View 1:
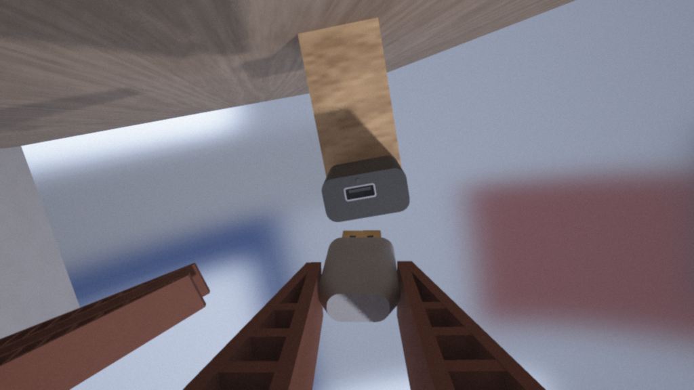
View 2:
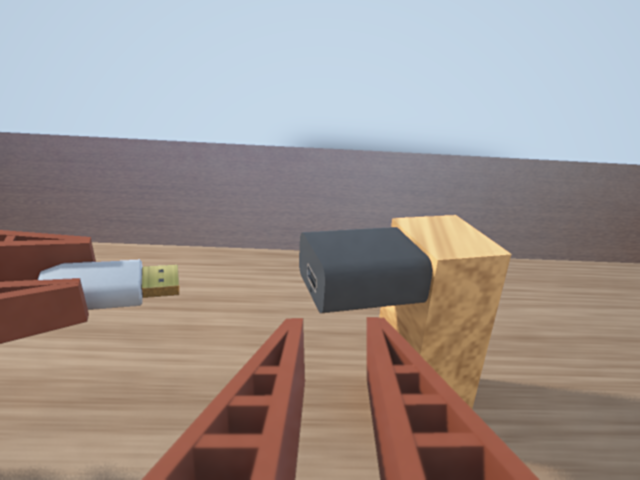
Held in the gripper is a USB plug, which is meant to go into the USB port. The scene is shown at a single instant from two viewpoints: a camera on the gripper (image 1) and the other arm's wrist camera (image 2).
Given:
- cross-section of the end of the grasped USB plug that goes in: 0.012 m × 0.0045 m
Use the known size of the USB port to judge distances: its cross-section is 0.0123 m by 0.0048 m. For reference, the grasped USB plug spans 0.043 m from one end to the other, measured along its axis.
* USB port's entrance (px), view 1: (360, 192)
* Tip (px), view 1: (361, 236)
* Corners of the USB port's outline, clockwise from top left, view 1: (345, 189), (373, 184), (375, 195), (347, 200)
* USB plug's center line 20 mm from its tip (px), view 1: (360, 263)
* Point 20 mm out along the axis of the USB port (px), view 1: (360, 203)
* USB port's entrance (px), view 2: (311, 277)
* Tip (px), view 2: (178, 279)
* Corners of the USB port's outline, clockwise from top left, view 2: (308, 264), (316, 280), (315, 291), (307, 275)
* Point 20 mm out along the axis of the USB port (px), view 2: (259, 282)
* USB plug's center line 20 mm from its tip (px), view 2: (116, 283)
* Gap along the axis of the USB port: 48.1 mm
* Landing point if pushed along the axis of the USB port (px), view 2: (312, 269)
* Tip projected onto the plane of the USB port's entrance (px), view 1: (361, 200)

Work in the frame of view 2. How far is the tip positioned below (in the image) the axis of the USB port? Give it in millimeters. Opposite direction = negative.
-3.2

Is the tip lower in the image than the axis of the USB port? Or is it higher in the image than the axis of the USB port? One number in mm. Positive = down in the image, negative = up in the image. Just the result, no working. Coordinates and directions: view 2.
-3.2

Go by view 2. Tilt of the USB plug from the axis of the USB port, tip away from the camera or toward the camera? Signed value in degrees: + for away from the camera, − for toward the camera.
2

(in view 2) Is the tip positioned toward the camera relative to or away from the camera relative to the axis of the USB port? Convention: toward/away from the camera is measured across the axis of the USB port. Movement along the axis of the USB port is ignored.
Toward

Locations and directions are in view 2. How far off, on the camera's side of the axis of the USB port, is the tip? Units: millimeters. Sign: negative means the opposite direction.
1.8

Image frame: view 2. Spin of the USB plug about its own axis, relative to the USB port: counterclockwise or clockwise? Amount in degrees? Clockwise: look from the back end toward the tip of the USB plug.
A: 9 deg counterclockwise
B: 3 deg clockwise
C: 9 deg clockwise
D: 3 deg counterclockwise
C

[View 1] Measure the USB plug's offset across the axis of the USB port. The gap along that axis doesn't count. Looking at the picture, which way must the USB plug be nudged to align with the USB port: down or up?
Up

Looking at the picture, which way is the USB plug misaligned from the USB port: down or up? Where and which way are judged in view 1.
Down
